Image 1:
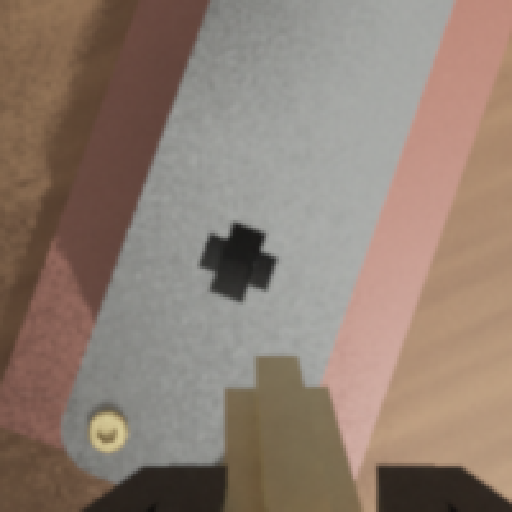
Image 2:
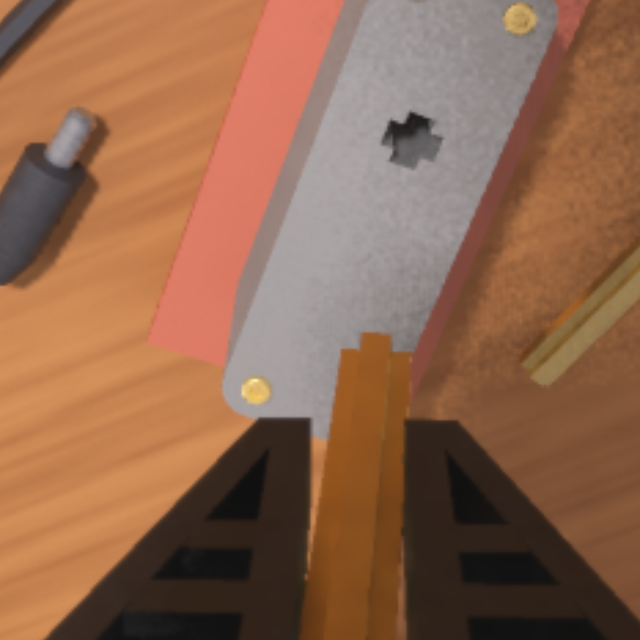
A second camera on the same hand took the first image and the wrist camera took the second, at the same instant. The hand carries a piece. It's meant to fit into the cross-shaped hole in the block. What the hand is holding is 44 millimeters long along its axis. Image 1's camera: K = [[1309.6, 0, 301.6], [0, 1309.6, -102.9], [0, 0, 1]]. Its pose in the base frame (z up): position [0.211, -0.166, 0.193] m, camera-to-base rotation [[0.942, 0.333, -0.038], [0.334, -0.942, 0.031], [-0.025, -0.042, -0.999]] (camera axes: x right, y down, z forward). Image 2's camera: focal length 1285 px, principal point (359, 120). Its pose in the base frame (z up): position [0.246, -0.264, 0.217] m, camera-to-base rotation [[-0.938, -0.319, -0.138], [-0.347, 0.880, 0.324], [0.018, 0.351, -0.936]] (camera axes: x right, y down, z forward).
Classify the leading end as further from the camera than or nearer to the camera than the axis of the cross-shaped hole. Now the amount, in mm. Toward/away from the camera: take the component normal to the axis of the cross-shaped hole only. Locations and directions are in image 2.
2.1 mm further
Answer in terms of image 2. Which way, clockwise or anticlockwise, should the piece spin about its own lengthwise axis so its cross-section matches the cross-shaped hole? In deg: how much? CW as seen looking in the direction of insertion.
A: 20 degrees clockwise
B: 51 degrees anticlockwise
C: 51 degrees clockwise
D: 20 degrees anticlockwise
A
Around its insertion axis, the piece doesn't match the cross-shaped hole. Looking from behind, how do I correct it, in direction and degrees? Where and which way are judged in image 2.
Clockwise by 20°
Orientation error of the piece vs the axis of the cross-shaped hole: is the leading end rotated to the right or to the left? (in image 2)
Right
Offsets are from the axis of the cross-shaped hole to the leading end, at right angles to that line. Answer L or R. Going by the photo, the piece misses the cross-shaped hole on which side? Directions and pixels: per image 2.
L
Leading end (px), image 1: (276, 408)
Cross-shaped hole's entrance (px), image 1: (238, 262)
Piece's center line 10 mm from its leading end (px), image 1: (282, 456)
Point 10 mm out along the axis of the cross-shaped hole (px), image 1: (231, 284)
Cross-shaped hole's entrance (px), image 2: (412, 141)
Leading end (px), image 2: (376, 361)
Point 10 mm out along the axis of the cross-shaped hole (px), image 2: (416, 167)
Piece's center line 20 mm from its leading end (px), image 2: (364, 483)
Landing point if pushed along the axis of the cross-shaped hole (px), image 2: (364, 159)
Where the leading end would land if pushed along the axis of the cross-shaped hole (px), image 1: (298, 236)
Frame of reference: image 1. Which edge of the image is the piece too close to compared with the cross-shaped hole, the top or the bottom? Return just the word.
top
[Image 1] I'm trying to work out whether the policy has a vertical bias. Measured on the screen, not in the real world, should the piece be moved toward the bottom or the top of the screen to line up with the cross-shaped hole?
Bottom
